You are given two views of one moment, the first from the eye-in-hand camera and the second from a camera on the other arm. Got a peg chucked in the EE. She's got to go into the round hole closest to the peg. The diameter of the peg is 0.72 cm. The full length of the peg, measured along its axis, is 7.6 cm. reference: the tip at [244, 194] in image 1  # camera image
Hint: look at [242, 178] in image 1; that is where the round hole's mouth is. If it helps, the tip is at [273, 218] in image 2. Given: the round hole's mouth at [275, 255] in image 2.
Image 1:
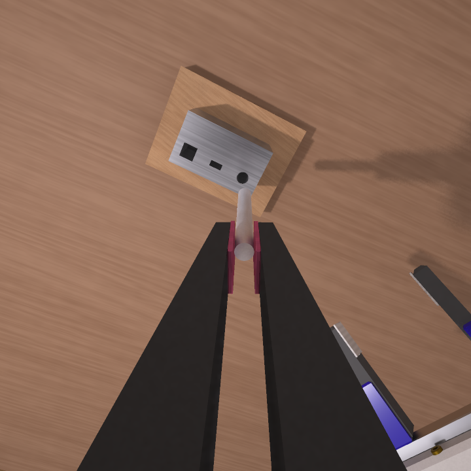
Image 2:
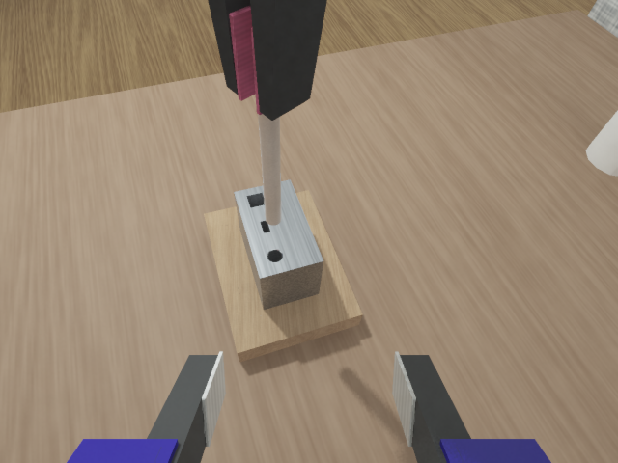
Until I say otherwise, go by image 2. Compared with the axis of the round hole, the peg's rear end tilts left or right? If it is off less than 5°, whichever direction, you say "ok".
ok
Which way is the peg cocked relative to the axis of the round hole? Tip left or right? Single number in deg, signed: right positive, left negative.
0
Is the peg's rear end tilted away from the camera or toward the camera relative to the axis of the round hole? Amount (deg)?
0°
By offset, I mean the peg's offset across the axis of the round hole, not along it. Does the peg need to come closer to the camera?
No.
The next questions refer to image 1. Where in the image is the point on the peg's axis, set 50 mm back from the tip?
[244, 225]
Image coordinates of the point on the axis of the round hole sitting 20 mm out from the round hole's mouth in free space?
[242, 185]
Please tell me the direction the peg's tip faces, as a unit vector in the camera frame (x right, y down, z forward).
[0.02, -0.40, 0.92]
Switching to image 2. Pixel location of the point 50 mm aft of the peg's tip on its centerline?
[269, 134]
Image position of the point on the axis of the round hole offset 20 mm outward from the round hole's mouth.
[274, 234]
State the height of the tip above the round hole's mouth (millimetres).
35.0 mm
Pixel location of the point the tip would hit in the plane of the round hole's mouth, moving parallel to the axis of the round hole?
[275, 258]
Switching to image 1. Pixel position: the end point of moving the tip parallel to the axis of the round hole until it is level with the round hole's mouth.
[244, 179]
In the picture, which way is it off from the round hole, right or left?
right
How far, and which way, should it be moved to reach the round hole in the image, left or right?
1.4 mm left
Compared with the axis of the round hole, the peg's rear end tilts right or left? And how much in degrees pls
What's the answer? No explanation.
0°
